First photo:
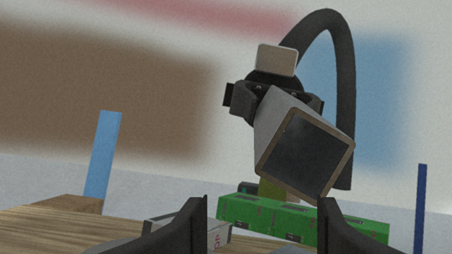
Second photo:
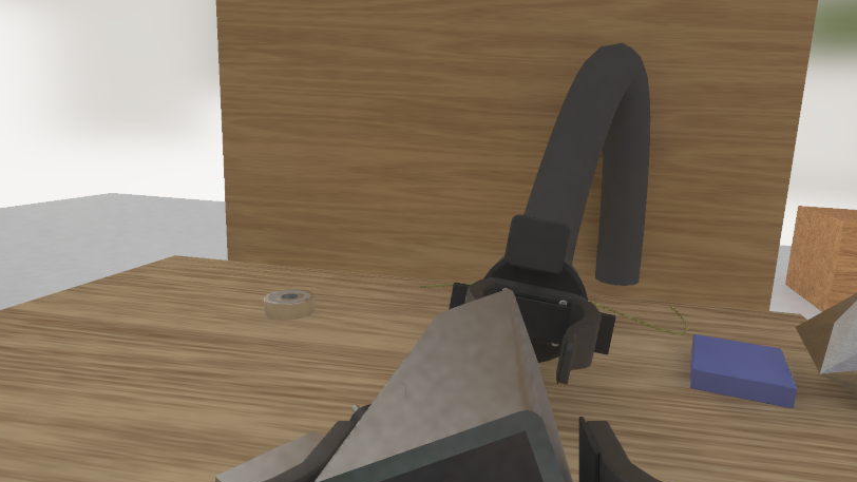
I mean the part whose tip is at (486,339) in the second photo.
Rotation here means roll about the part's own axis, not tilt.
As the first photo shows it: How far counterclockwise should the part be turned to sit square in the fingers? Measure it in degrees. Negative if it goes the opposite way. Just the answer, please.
19

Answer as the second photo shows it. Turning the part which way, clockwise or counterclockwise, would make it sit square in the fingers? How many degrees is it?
19° clockwise

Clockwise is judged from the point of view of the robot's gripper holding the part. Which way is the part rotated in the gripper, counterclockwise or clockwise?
Counterclockwise
